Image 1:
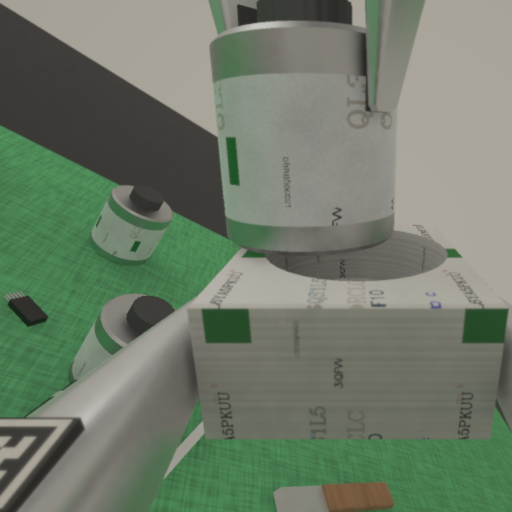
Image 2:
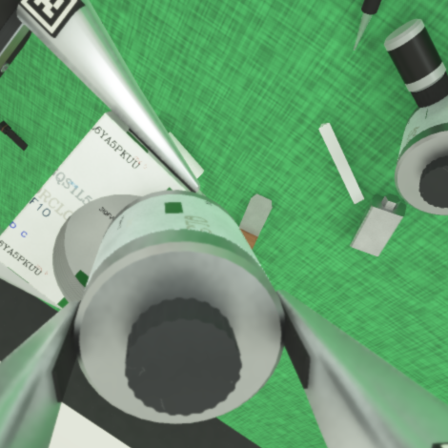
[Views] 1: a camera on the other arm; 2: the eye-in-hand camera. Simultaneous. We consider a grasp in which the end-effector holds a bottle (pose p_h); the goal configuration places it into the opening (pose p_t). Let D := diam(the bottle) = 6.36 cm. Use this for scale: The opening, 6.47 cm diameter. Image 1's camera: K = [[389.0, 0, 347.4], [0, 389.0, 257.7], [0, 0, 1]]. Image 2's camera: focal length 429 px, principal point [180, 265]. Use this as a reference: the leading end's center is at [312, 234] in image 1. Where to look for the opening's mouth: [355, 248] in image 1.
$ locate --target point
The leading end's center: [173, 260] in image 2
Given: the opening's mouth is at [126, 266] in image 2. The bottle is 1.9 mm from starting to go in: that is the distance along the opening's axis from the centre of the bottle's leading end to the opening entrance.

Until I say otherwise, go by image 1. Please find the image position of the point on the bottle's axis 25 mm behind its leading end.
[310, 169]
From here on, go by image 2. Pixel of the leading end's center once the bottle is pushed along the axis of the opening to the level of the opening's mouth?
[173, 258]
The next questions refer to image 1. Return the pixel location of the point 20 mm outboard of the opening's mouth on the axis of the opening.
[356, 193]
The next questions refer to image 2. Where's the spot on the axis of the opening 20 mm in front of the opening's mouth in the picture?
[121, 284]
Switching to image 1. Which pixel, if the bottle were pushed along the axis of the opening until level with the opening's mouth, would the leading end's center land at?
[312, 239]
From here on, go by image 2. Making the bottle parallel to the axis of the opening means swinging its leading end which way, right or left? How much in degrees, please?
1° right
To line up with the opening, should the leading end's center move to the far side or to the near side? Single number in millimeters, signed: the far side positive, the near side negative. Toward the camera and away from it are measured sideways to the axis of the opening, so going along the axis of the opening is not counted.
5.7
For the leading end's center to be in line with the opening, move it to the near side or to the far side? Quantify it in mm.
5.7 mm to the far side
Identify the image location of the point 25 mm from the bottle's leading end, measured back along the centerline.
[175, 285]
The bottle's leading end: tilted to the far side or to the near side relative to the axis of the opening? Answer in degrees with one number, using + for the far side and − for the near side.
-1
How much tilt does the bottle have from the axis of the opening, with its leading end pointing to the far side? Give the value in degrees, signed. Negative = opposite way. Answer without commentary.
-1
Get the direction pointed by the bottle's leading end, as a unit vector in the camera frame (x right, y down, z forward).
[-0.05, -0.39, 0.92]
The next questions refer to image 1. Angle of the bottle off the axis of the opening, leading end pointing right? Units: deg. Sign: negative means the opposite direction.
0
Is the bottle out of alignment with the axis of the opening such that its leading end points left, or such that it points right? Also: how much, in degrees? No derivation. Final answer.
0°
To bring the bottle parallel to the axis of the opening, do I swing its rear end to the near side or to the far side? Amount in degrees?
1° to the near side
